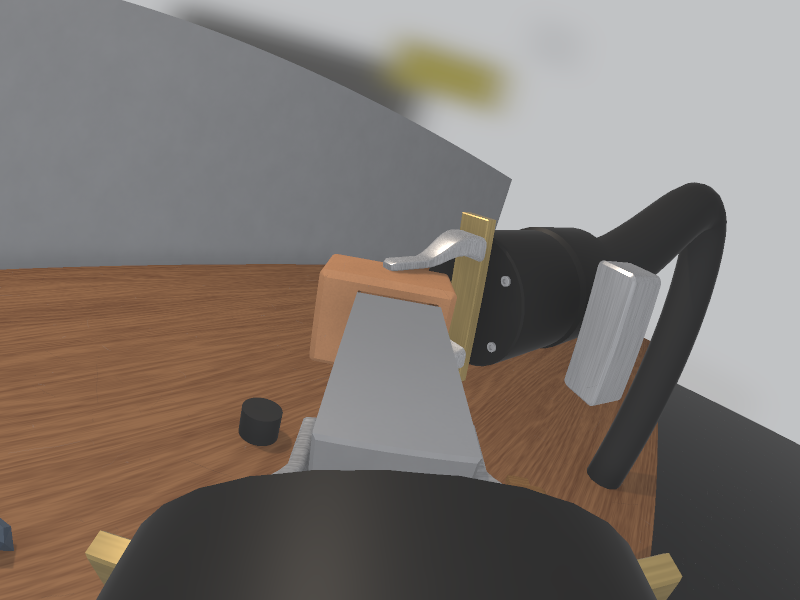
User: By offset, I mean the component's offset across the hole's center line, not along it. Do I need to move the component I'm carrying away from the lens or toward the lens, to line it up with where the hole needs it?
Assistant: I need to move it away from the lens.
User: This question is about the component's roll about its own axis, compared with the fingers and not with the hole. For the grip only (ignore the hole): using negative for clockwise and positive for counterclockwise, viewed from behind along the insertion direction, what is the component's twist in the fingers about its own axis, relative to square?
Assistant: -8.3°
